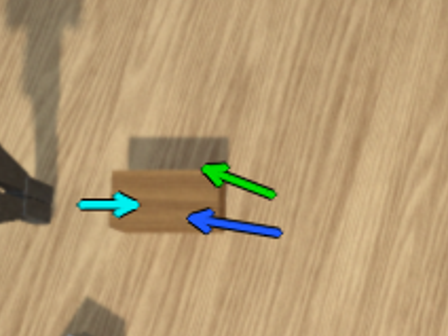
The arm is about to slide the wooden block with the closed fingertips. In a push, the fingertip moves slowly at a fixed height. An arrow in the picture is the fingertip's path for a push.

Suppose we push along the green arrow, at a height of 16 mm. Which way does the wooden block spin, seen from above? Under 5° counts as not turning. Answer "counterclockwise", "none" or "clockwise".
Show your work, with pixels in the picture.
The push goes from (271, 194) to (206, 169).
In the picture, it goes mostly left.
The center of mass is at (170, 202).
The push's line passes above the center of mass.
Pushing left, above the center of mass, turns it counterclockwise.
Answer: counterclockwise
